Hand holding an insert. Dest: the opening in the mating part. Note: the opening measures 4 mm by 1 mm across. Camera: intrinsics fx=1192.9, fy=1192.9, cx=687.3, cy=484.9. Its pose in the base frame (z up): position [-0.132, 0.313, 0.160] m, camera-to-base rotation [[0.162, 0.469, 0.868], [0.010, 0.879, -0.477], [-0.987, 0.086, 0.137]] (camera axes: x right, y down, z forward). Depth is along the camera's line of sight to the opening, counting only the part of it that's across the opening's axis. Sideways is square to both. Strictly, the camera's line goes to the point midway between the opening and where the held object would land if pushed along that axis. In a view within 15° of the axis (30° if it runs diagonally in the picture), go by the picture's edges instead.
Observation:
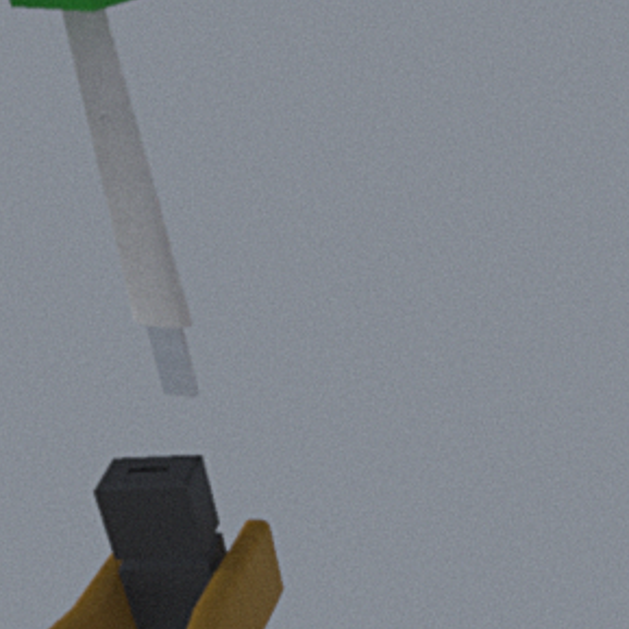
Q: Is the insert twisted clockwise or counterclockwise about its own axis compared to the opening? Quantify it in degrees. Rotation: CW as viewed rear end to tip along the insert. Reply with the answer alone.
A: clockwise, 20°

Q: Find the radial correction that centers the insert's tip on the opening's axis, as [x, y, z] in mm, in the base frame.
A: [-1.7, 1.8, 4.1]

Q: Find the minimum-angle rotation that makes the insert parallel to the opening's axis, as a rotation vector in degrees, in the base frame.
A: [0, 0, 0]

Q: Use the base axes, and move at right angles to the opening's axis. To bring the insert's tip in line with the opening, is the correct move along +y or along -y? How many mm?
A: +y, 1.8 mm
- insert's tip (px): [181, 394]
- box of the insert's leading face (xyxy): [163, 390, 199, 398]
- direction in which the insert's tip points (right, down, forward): [0.00, 0.84, 0.54]

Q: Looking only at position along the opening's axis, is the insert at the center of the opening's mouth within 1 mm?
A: no
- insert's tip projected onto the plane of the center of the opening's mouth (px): [198, 458]
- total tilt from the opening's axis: 0°
